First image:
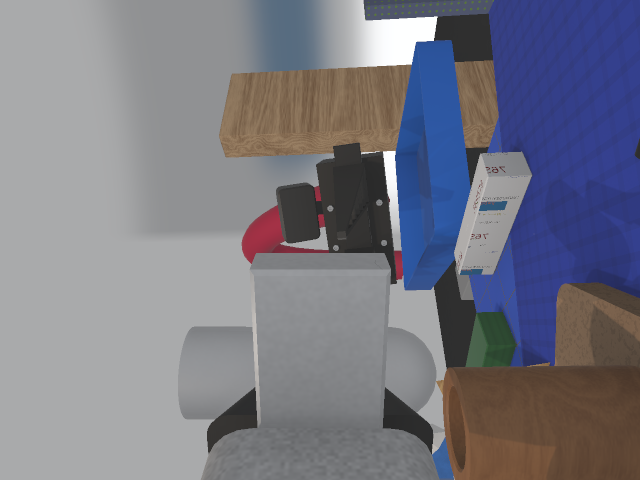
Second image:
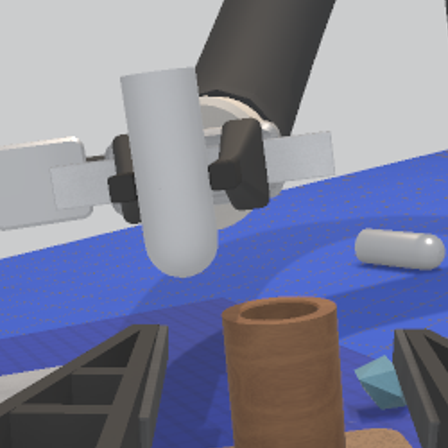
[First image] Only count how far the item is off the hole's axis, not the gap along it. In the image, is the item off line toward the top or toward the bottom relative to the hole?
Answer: Toward the top
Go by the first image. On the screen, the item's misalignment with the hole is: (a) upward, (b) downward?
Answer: (a) upward
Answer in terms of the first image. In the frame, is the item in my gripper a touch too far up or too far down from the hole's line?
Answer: up
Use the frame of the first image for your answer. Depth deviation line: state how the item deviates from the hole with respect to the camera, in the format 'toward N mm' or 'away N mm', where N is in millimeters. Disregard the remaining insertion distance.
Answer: toward 26 mm
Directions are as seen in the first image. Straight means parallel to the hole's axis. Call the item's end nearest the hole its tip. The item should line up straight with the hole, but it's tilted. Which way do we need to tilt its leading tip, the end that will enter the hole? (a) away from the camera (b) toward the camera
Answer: b
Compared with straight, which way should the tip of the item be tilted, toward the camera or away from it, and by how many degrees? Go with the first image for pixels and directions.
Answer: Toward the camera, 4°
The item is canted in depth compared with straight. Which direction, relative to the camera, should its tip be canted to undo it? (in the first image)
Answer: Toward the camera
